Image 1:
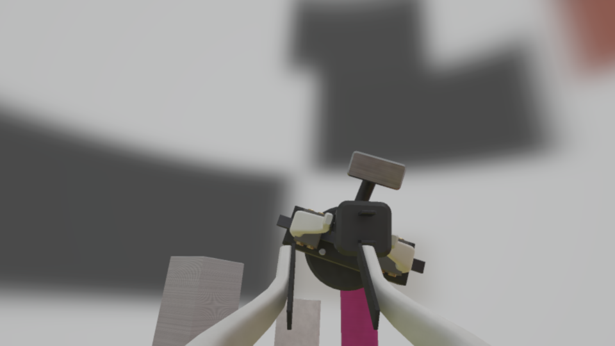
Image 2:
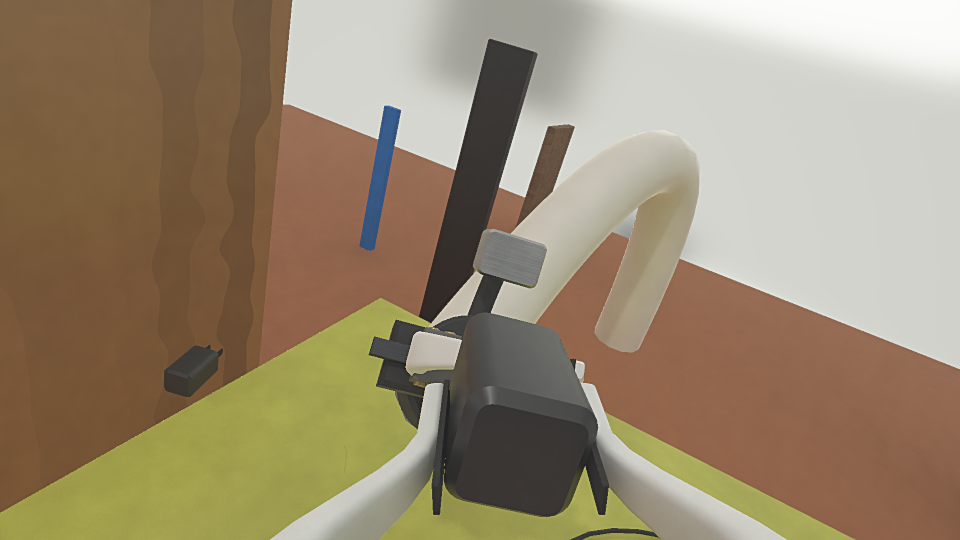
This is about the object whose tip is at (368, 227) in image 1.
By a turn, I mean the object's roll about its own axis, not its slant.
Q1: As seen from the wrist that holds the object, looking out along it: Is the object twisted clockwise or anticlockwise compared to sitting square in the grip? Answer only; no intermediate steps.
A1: clockwise
